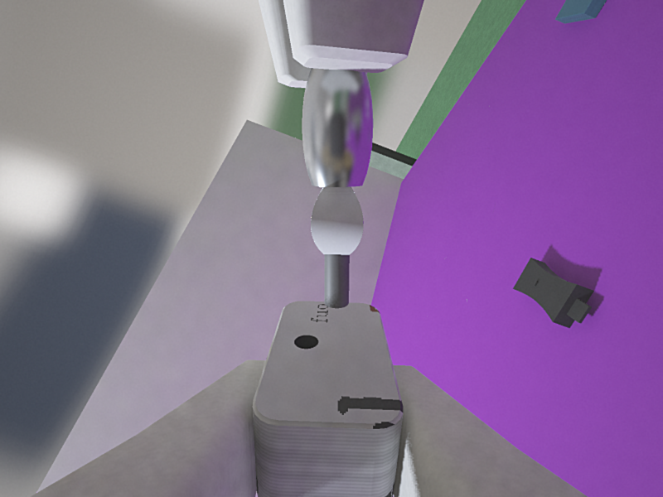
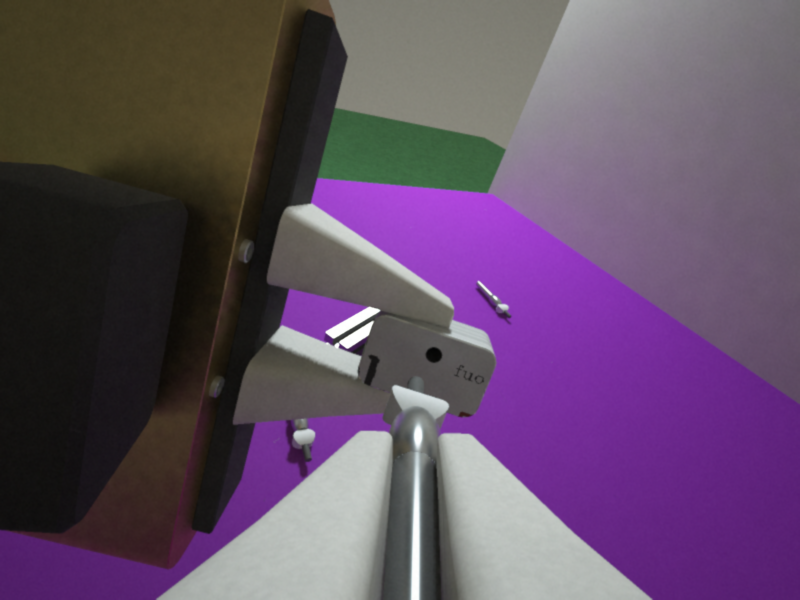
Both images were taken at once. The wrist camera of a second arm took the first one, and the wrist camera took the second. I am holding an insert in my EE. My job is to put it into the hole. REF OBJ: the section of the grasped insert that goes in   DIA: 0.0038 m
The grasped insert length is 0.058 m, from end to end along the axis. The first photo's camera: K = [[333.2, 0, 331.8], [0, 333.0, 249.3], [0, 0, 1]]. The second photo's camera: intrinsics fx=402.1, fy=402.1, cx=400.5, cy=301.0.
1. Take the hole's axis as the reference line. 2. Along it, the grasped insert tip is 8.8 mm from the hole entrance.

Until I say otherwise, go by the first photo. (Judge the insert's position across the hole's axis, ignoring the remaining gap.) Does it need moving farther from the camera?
Yes.
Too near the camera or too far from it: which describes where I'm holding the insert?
Too near the camera.
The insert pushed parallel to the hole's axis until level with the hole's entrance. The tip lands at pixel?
[334, 351]
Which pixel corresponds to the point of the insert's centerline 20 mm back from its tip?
[337, 170]
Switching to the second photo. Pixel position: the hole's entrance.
[433, 355]
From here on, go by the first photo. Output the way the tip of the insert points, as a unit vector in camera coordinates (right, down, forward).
[0.00, 0.97, 0.26]
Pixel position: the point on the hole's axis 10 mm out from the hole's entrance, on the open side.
[306, 288]
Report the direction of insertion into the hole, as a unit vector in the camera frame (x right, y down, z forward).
[-0.03, 0.95, 0.31]
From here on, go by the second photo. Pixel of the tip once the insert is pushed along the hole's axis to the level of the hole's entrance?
[418, 368]
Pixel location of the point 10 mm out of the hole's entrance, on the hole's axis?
[432, 370]
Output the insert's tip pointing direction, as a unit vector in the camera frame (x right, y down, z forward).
[0.04, -0.22, 0.98]
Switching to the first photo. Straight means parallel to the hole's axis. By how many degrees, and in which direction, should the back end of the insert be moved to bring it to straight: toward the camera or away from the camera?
3°, toward the camera
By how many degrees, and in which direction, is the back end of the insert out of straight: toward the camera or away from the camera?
3°, away from the camera
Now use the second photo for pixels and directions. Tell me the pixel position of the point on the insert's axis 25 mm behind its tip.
[414, 444]
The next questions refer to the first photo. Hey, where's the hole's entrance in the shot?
[306, 341]
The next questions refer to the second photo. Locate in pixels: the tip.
[415, 383]
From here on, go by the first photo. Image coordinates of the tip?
[336, 303]
